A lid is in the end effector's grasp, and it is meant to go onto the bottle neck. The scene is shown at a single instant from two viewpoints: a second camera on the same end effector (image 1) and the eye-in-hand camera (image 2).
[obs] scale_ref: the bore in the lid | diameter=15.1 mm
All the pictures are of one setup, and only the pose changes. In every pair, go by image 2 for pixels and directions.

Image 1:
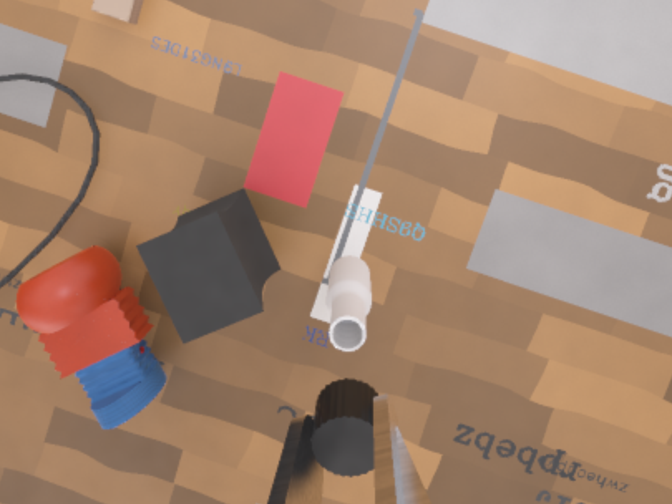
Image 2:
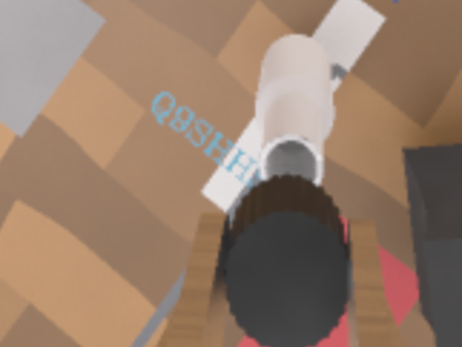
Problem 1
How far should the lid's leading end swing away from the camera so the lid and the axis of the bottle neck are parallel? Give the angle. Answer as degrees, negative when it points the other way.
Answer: -6.5

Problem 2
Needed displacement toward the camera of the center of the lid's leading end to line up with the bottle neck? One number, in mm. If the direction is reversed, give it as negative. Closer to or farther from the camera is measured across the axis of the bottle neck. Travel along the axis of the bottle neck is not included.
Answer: -4

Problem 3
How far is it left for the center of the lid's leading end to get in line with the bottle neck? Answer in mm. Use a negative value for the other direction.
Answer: 0

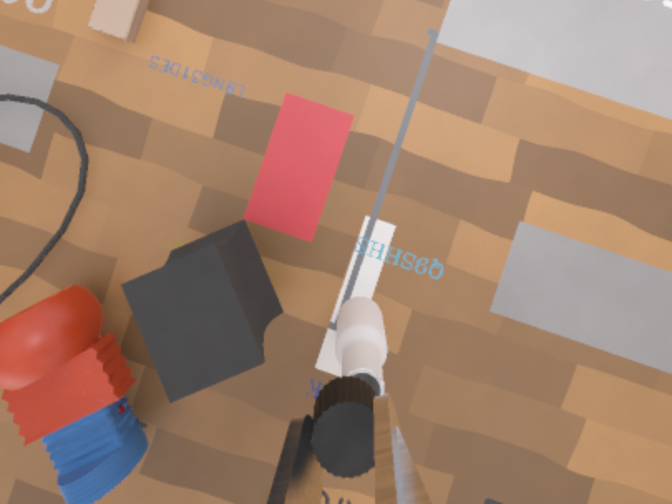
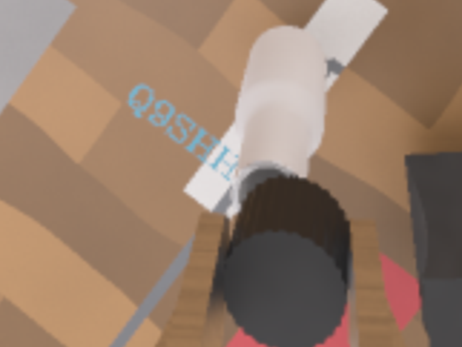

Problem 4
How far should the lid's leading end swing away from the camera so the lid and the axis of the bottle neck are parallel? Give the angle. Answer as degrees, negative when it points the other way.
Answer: 2.0

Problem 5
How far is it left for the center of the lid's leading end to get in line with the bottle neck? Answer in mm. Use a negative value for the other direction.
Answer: 5
